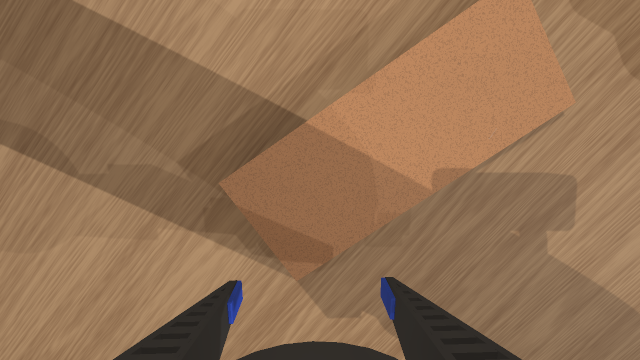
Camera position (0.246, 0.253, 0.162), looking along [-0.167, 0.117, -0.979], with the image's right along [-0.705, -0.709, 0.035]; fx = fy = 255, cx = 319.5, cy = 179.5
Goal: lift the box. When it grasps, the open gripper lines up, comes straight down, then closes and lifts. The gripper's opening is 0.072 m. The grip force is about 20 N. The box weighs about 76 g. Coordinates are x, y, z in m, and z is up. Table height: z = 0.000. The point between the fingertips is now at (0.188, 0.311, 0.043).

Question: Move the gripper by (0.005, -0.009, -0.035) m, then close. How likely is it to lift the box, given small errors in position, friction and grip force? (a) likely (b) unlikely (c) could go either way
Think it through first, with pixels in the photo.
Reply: Open fingertips: (260, 241) and (371, 239)
Their height above the table: 0.007 m
Way in: clear.
The fingers overlap it by 0.014 m from their tips.
They meet a corner or a slope.
That's too steep for friction to hold.
Answer: b
